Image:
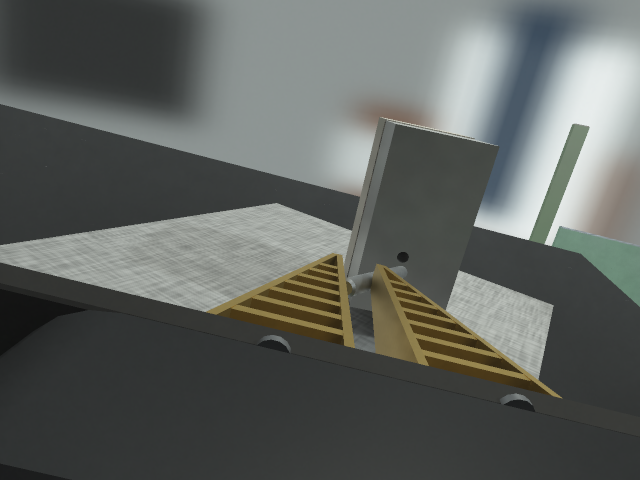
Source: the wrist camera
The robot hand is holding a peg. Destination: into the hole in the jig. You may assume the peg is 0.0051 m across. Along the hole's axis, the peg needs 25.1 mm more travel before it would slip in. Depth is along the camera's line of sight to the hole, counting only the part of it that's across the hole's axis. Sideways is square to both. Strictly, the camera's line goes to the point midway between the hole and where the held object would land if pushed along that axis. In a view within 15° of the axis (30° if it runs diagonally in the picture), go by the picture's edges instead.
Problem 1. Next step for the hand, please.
Tilt the peg's tail end 11° right and 24° to the far side, pivoting on its tip. Shift the peg 3.0 mm right and 4.2 mm to the far side. Then slide it straight in.
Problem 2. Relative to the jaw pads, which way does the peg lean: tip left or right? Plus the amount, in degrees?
Right, 24°
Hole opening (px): (402, 257)
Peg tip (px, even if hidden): (401, 272)
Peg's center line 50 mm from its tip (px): (367, 282)
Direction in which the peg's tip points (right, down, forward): [0.38, 0.01, 0.93]
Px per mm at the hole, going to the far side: 2.0
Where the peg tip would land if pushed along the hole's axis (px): (393, 251)
